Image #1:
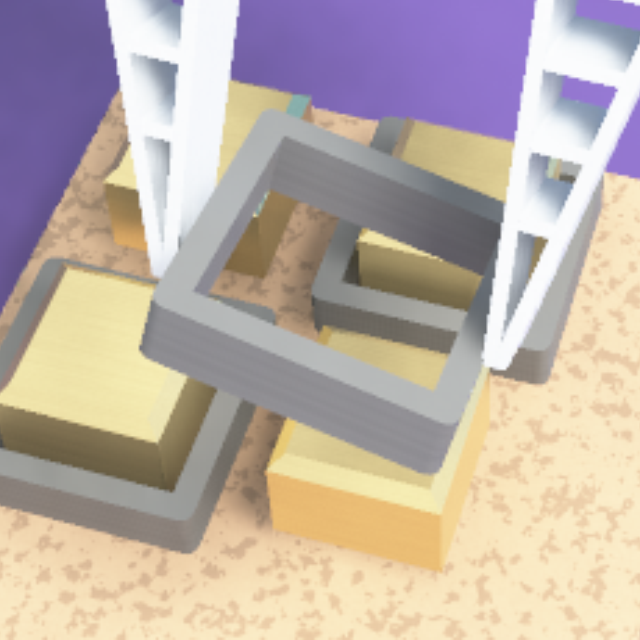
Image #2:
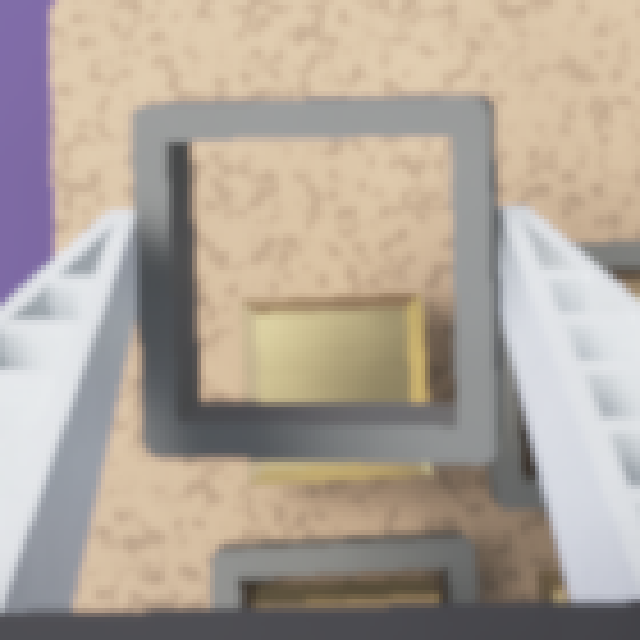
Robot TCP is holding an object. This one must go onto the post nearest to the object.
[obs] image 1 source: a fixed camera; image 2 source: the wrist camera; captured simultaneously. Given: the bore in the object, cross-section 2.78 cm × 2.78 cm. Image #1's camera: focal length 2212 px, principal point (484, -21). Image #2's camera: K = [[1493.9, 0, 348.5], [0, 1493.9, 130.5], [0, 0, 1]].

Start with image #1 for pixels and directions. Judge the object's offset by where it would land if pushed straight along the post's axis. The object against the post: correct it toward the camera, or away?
away
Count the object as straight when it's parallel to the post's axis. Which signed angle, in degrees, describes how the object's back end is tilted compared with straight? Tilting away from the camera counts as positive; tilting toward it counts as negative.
+6°
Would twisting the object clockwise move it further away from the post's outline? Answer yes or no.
Yes
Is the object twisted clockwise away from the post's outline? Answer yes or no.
Yes
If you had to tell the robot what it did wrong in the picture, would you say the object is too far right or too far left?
I'd say it's too far left.
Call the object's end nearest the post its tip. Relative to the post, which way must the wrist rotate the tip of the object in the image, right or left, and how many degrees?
Right, 15 degrees
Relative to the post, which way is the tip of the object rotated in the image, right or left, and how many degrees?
Left, 15 degrees
